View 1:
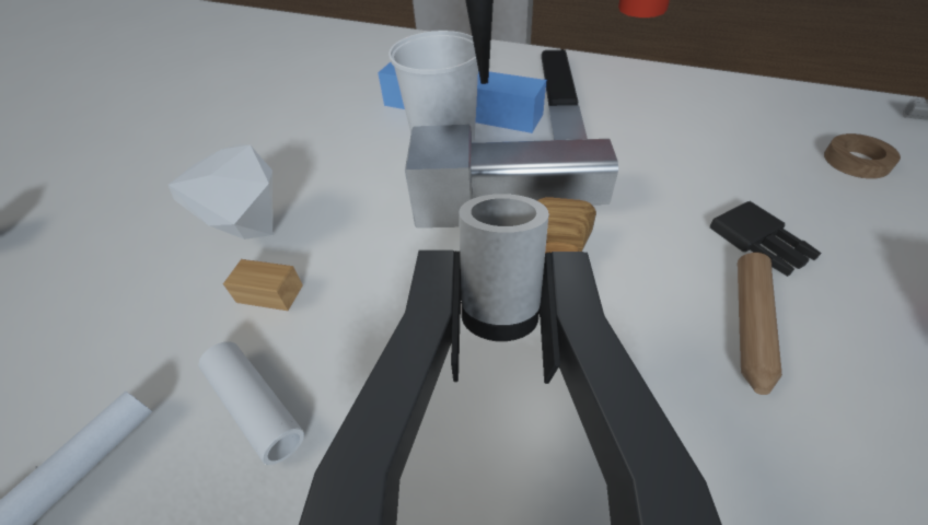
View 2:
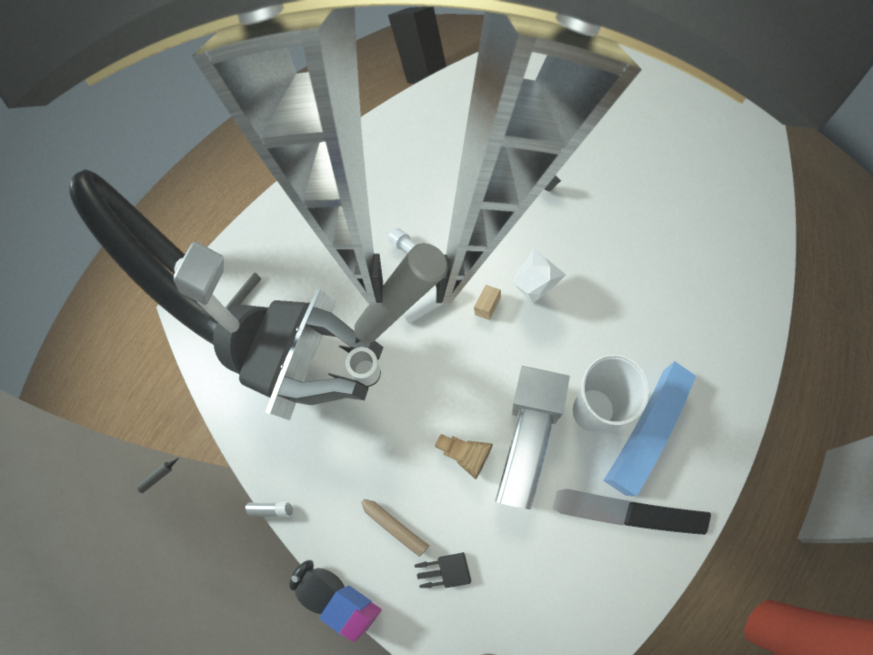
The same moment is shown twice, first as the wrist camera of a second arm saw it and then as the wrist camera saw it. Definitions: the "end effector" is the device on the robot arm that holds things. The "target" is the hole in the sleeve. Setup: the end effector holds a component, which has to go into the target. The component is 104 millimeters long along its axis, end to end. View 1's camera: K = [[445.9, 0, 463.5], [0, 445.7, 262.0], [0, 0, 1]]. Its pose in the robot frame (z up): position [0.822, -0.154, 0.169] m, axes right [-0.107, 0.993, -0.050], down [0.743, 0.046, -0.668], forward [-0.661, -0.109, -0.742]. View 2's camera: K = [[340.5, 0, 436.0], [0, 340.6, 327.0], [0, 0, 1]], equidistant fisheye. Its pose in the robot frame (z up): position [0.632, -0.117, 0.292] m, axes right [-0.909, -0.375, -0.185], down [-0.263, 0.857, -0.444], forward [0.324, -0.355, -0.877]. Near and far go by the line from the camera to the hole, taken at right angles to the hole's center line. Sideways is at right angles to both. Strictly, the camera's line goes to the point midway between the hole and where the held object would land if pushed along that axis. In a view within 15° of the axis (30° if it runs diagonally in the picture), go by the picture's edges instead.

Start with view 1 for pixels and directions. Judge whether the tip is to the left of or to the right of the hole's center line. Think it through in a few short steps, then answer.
Tip at [484, 83], hole at [503, 211]
Gap along the axis ≈ 28.9 mm
Pushed straight in, it lands at [483, 213]
Its miss has a component of 20.1 px left
Scale that way ≈ 4.23 px/mm
Offset = 20.1 / 4.23 = 4.8 mm
Answer: Left

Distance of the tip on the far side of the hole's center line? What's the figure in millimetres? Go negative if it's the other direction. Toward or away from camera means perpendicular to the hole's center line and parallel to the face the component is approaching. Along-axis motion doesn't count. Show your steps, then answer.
View 1: tip at [484, 83], hole at [503, 211]
View 2: tip at [356, 341], hole at [361, 362]
Let g be the gap along the axis, d the offset away from view 1's camera, and s the offset to the right in view 1
s ≈ -4.8 mm
In view 1 it looks 25.7 mm out along the axis: 0.9 g + 0.43 d + 0.01 s = 25.7
In view 2 it looks 12.0 mm out along the axis: 0.28 g - 0.73 d - 0.62 s = 12.0
Solving: g = 29.2 mm, d = -1.2 mm
Answer: -1.2

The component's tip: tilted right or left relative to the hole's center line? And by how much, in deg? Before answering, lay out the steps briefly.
Tip at [484, 83]
10 mm back along its center line: [481, 29]
If it were straight, that would be at [485, 27]
The difference has a component of 4.3 px left
At about 5.16 px/mm, that's 4.3 / 5.16 = 0.8 mm
Its rear end leans asin(0.8 / 10) = 5° that way, so its tip points right
Answer: Right, 5°

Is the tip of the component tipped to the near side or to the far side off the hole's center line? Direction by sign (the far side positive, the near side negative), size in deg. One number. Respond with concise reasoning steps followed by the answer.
If it were straight, the component would be seen about 80° from end-on
It's seen about 101° from end-on
Its rear end leans 101 - 80 = 21° to the far side, so its tip points to the near side
Answer: -21
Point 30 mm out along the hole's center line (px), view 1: [508, 76]
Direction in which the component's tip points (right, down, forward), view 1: [0.07, 0.98, 0.19]
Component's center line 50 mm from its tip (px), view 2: [380, 314]
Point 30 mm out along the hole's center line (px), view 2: [354, 349]
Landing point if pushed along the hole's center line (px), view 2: [362, 355]

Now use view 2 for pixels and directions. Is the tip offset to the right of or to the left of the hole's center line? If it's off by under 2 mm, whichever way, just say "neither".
Right

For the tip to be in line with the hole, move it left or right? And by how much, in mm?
Left, 2.8 mm
